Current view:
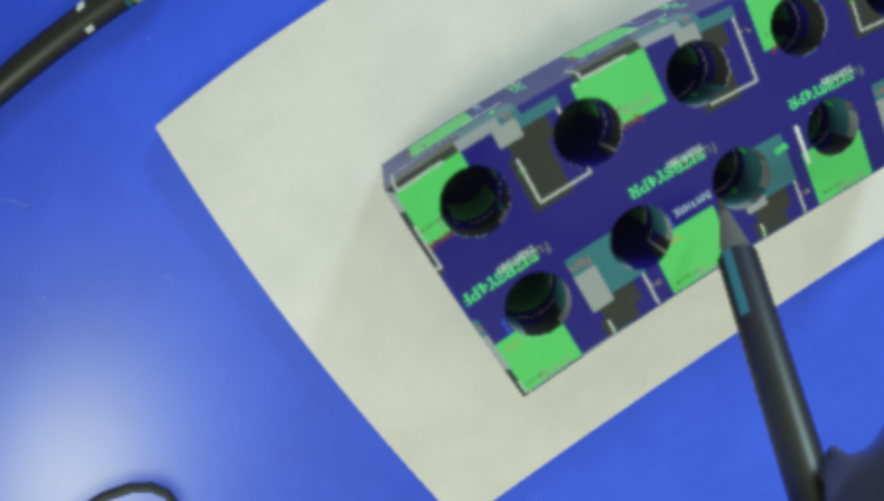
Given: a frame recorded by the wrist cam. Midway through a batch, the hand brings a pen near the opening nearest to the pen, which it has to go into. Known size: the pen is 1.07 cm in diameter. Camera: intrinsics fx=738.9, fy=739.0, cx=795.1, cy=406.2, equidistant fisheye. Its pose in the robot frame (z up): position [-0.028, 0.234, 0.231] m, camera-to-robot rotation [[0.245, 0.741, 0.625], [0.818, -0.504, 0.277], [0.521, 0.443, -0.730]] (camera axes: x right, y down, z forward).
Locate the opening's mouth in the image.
(741, 178)

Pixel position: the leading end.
(720, 200)

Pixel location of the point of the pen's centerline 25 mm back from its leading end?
(742, 273)

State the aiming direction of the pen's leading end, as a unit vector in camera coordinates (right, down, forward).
[-0.28, -0.87, 0.40]

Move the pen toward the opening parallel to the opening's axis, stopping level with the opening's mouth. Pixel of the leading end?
(710, 196)

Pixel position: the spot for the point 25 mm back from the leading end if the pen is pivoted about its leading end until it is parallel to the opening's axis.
(765, 223)

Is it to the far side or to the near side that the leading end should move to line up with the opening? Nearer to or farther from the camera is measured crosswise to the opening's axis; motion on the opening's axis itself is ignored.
far side

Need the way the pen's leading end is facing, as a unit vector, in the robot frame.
[-0.47, 0.32, -0.82]

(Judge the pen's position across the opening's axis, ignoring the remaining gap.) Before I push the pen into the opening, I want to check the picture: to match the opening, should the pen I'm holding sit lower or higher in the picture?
higher

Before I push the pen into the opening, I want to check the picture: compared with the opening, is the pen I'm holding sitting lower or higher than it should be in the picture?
lower

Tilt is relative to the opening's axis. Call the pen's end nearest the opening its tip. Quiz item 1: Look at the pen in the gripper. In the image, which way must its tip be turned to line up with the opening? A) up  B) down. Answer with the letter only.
B

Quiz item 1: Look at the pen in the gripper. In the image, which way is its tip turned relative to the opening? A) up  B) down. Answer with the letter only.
A

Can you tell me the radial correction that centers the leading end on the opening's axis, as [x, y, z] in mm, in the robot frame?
[-0.8, 10.5, 0.0]

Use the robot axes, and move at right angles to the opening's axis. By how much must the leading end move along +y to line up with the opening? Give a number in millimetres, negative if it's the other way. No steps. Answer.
+10

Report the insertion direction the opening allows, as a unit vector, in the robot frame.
[0.00, 0.00, -1.00]
